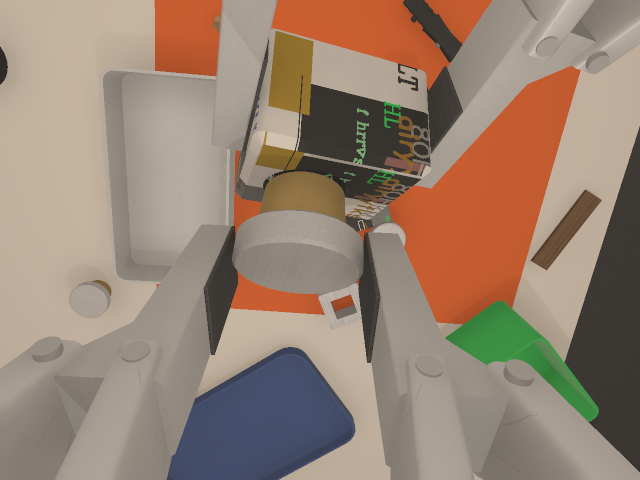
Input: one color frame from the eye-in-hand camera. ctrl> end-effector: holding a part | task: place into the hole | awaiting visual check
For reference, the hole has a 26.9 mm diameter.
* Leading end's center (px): [304, 196]
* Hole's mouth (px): [305, 189]
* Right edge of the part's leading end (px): [344, 199]
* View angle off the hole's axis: 64.8°
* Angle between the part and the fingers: 33.0°
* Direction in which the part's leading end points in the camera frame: [0.08, -0.87, 0.48]
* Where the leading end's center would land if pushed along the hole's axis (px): [305, 189]
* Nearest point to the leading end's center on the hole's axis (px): [305, 196]
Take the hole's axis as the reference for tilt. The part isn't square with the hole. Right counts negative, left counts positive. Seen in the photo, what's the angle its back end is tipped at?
2.1°
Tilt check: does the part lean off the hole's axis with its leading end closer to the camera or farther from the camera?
Farther
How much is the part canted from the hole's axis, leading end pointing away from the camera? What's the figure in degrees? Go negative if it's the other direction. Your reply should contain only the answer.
9.7
